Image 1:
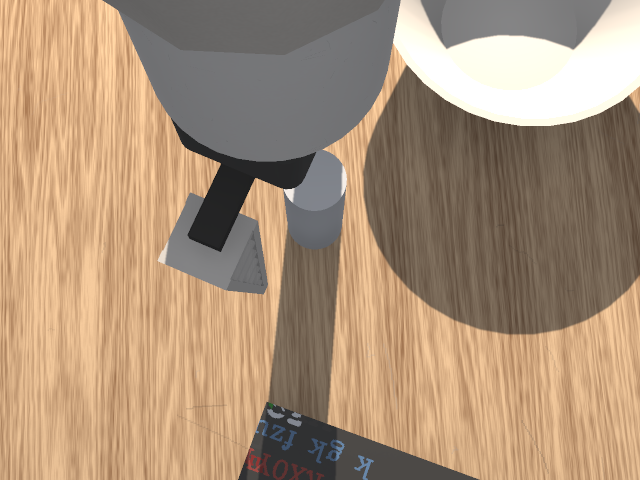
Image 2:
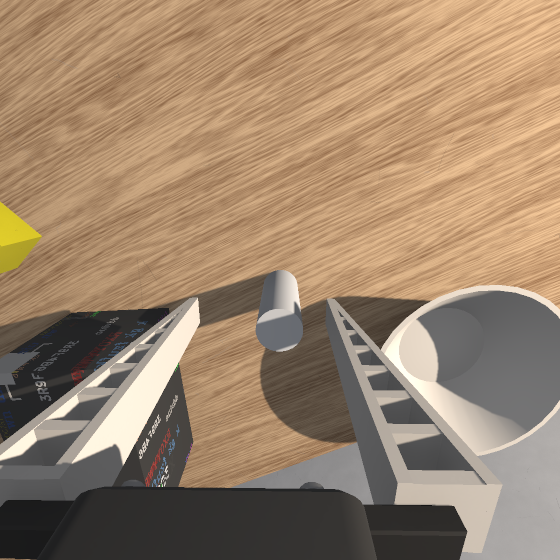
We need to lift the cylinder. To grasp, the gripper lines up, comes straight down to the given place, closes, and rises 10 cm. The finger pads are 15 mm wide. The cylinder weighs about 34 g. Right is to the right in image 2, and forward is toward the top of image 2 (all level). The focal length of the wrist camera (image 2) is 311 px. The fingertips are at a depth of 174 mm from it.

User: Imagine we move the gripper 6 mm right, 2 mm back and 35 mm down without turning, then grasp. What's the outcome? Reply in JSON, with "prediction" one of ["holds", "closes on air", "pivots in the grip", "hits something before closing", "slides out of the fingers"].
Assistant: {"prediction": "holds"}
